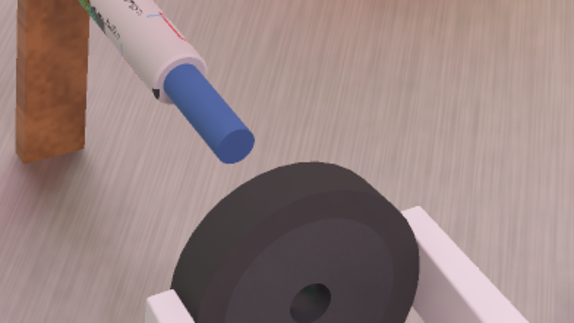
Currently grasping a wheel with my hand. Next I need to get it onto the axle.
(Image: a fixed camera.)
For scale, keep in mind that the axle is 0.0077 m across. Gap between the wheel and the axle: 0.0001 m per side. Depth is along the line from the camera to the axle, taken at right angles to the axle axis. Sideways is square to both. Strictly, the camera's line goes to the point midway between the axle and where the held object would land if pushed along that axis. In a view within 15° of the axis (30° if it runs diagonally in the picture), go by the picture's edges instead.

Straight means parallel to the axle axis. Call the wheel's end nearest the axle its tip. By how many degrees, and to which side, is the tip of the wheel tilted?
4° to the left
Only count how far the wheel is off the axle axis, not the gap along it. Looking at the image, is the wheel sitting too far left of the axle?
Yes
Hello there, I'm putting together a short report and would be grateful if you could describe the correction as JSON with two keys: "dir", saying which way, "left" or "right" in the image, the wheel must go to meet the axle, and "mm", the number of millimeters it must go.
{"dir": "right", "mm": 7.9}
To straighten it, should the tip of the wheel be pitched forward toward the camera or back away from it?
The tip should be pitched forward toward the camera.
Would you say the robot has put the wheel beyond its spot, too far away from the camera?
Yes
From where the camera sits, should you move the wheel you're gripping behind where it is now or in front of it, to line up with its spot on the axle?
In front
